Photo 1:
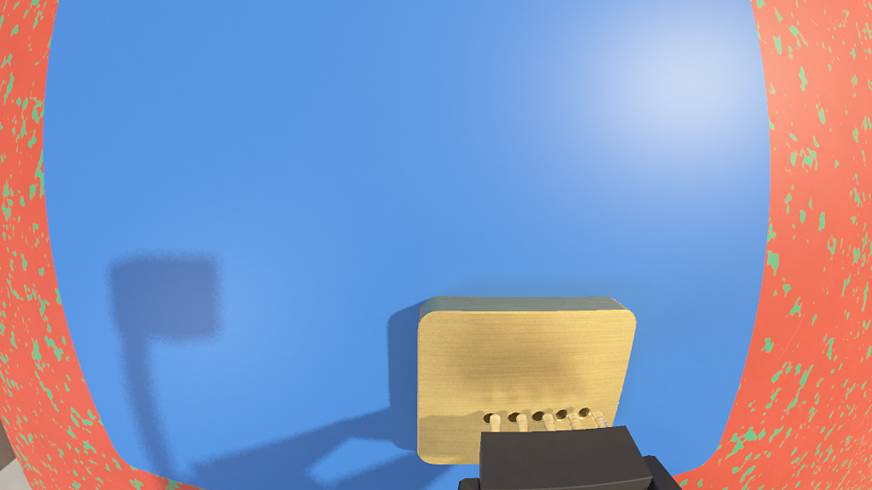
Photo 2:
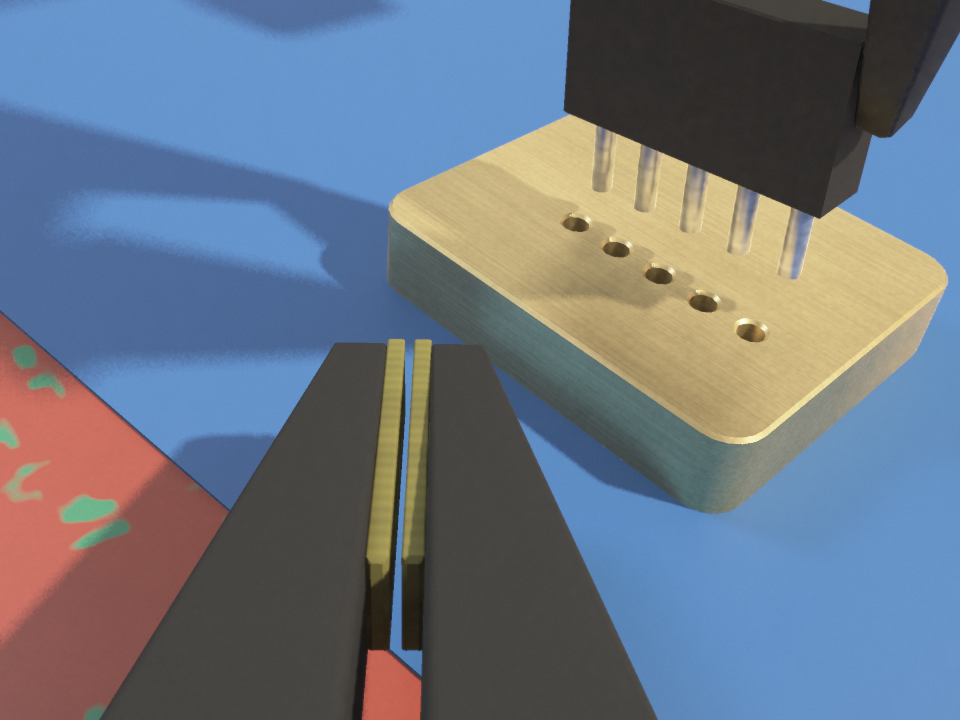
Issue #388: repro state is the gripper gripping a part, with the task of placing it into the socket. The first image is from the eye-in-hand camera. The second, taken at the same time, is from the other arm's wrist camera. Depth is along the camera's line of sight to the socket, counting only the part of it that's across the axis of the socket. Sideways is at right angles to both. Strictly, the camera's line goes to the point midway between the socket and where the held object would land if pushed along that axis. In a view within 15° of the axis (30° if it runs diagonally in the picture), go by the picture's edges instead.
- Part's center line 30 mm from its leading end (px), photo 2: [721, 20]

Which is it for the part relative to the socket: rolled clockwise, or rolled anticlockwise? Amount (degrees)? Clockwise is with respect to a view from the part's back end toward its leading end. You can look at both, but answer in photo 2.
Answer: Anticlockwise, 1°
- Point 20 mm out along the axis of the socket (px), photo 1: [554, 457]

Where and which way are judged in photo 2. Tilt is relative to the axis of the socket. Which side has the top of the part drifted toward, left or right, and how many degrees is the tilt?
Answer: Left, 5°

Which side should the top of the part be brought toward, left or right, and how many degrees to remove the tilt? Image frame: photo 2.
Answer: Right, 5°

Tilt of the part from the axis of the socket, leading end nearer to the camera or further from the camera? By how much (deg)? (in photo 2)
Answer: Nearer, 2°

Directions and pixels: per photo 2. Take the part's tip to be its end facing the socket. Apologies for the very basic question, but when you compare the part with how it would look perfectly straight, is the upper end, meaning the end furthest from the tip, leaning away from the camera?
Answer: Yes
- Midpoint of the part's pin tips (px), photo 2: [689, 227]

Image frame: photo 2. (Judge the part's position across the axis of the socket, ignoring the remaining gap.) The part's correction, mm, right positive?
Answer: -3 mm
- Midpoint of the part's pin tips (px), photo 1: [547, 417]

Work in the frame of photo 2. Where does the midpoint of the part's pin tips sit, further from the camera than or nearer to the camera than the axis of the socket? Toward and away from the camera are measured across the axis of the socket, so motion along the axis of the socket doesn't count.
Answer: Further
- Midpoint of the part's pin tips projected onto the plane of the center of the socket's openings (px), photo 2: [680, 263]
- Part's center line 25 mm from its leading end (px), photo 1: [562, 473]
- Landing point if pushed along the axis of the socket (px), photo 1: [542, 406]
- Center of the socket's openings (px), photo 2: [659, 273]
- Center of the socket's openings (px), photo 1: [538, 417]
